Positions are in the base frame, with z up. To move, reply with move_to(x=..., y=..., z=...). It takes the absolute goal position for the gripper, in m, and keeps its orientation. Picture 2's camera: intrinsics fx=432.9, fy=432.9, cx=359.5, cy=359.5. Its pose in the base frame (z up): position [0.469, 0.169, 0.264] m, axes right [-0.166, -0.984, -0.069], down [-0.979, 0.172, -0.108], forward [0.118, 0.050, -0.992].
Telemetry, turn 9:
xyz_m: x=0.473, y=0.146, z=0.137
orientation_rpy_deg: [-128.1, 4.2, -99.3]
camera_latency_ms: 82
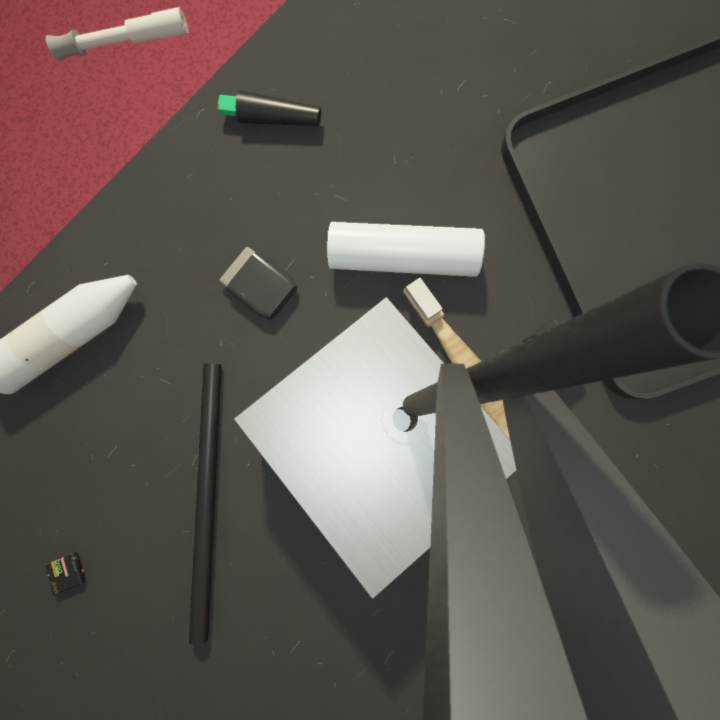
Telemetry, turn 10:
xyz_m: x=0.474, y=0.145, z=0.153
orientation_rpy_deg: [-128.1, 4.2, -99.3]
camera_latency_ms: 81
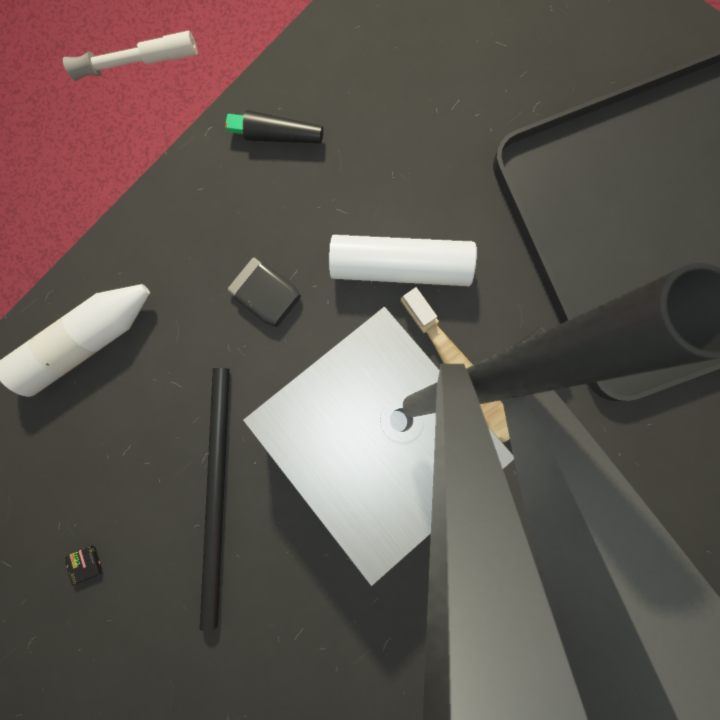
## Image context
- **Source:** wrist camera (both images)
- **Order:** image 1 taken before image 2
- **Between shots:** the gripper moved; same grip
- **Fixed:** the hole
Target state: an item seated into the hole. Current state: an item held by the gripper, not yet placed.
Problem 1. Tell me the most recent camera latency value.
81 ms

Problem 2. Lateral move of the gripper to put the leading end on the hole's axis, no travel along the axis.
move_to(x=0.469, y=0.149, z=0.154)

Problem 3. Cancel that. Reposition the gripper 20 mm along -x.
move_to(x=0.454, y=0.145, z=0.153)
